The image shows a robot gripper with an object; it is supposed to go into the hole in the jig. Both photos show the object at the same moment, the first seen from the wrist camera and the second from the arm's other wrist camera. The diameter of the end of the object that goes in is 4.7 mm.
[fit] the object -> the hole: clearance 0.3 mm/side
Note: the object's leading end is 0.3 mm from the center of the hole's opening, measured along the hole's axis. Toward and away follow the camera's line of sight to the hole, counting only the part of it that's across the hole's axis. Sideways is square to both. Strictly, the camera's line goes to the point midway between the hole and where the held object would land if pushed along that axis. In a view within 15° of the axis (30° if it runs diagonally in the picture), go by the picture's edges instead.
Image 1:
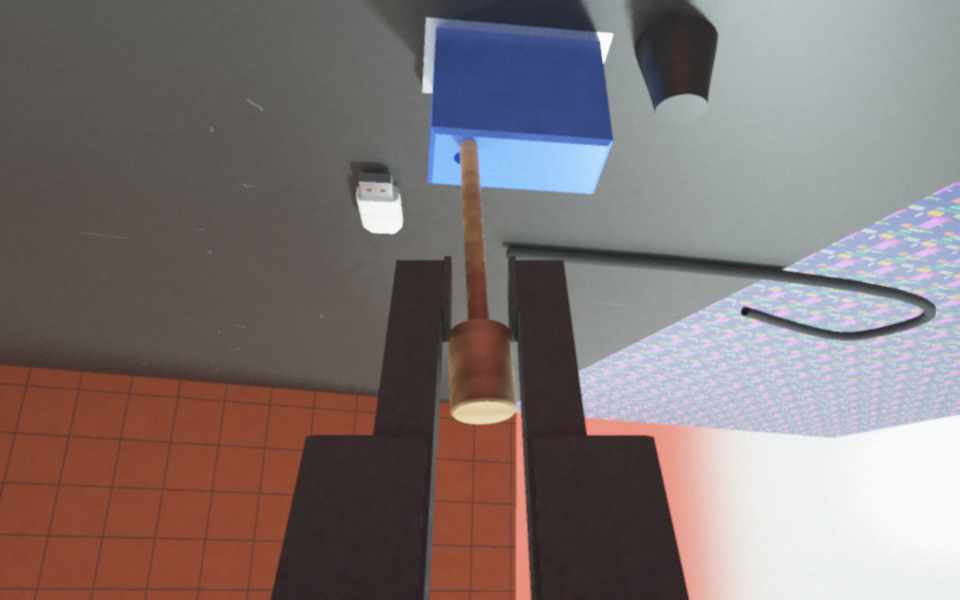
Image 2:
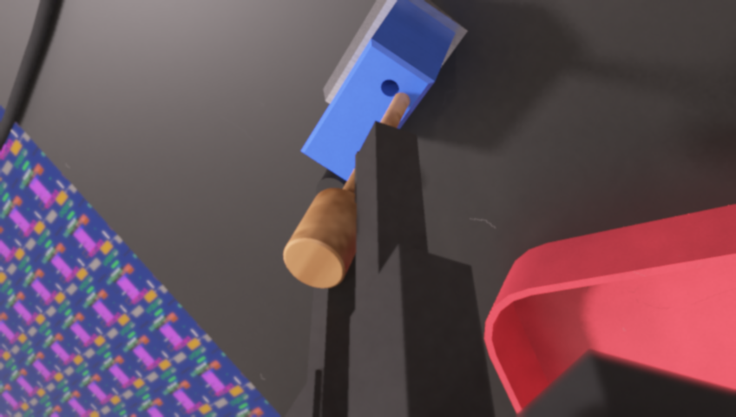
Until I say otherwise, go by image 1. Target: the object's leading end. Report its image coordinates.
[468, 146]
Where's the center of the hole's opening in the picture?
[464, 158]
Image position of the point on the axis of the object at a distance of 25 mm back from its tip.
[473, 226]
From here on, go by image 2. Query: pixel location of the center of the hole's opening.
[389, 88]
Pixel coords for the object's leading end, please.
[402, 99]
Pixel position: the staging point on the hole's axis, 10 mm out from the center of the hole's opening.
[381, 103]
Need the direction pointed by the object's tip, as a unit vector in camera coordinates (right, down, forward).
[0.30, -0.59, 0.75]
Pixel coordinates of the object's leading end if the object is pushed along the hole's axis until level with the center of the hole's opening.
[402, 99]
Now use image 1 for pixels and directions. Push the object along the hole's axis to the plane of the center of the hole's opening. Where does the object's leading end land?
[468, 145]
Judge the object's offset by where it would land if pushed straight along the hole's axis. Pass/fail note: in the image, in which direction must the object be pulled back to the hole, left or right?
Left
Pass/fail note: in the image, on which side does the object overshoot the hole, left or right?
Right
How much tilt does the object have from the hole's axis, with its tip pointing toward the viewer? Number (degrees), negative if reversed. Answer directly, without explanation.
0.9
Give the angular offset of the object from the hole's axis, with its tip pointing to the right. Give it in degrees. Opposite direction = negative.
-2.9
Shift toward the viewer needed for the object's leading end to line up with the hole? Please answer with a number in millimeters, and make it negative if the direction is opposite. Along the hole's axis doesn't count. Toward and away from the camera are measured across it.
-4.7
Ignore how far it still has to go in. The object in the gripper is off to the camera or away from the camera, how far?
To the camera, 4.7 mm.
